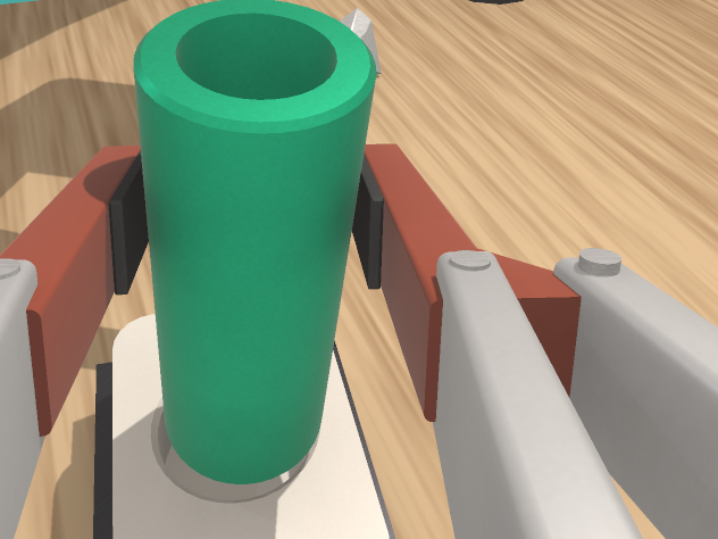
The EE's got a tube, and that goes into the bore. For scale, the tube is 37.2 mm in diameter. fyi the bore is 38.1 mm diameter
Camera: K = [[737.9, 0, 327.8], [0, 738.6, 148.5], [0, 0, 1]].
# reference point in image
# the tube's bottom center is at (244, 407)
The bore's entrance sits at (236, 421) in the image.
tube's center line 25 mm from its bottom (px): (246, 343)
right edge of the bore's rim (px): (313, 415)
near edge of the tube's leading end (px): (247, 484)
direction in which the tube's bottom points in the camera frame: [-0.09, 0.77, 0.63]
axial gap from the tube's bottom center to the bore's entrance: 7.7 mm
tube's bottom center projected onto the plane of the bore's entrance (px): (245, 426)
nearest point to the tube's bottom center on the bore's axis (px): (235, 402)

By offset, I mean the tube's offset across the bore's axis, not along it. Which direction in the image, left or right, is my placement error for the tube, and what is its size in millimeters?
Right, 2.0 mm

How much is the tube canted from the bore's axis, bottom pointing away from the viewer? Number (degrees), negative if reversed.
4

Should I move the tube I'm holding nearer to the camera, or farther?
I should move it farther.

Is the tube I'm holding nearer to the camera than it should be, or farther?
It's nearer than it should be.

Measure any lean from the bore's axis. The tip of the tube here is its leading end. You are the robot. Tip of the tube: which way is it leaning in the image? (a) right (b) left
b
